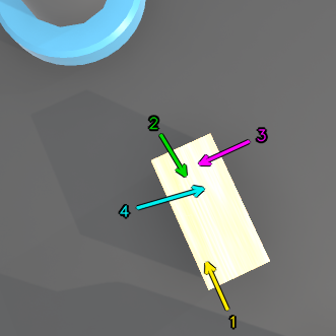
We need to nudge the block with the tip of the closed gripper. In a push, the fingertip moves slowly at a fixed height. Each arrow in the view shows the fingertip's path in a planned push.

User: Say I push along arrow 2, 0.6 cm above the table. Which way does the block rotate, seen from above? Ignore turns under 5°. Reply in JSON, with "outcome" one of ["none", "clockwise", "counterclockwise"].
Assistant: {"outcome": "none"}
